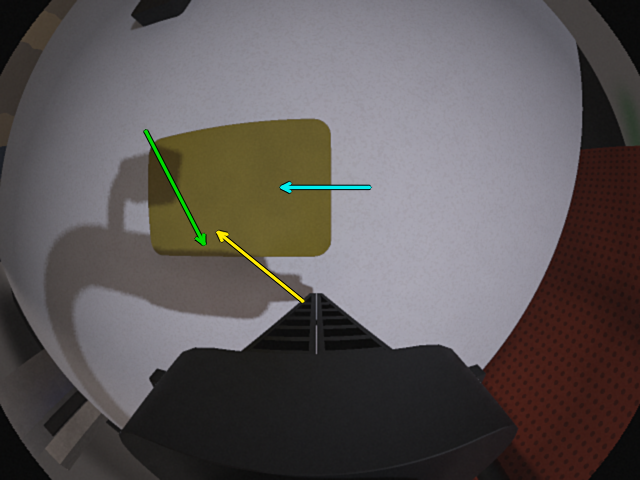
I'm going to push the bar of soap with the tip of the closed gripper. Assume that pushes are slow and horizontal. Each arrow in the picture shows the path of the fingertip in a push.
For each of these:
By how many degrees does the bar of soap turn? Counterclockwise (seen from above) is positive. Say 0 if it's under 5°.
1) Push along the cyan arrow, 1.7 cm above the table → 0
